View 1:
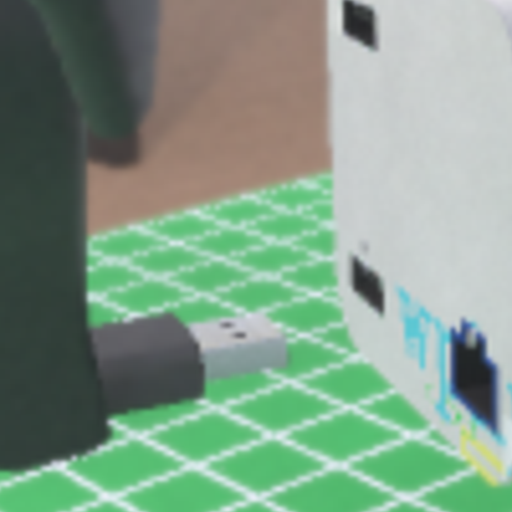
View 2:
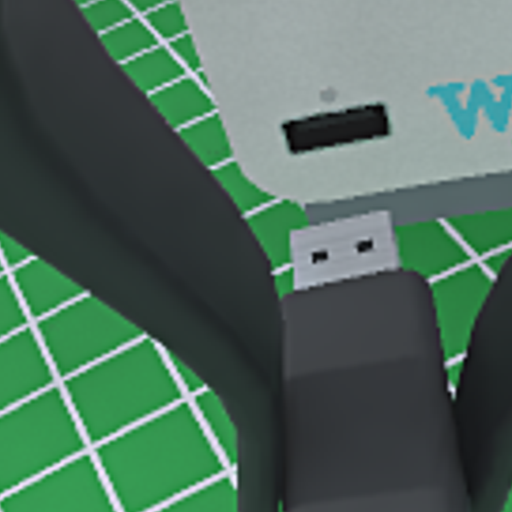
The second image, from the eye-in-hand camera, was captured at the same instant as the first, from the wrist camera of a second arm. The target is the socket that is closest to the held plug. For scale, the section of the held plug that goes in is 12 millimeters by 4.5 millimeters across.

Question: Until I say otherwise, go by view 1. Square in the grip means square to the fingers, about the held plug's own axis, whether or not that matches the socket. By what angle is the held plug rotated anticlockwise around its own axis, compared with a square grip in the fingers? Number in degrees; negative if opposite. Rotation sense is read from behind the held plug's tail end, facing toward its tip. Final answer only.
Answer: 18

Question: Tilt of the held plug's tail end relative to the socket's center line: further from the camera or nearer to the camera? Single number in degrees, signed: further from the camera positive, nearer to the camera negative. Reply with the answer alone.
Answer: 1

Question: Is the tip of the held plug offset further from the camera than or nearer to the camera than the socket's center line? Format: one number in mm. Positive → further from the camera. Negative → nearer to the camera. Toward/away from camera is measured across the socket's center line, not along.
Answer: 3.8

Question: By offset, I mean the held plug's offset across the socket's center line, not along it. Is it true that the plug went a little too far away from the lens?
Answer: Yes

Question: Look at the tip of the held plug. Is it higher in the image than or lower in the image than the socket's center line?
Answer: lower

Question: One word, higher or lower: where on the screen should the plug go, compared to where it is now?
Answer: higher
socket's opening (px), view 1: [367, 284]
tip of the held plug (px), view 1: [275, 338]
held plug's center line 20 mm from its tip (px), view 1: [130, 364]
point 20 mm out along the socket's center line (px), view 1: [223, 306]
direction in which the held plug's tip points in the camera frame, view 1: [0.93, -0.19, 0.33]
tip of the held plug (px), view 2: [342, 232]
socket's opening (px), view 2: [336, 128]
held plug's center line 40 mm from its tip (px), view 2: [375, 505]
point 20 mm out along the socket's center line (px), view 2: [352, 231]
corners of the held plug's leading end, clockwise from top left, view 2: [288, 230], [388, 208], [396, 234], [299, 256]
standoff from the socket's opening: 12.6 mm
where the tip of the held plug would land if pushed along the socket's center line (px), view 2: [333, 169]
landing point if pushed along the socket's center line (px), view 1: [364, 324]

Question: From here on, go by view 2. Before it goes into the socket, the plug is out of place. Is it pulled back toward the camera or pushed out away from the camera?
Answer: Pushed out
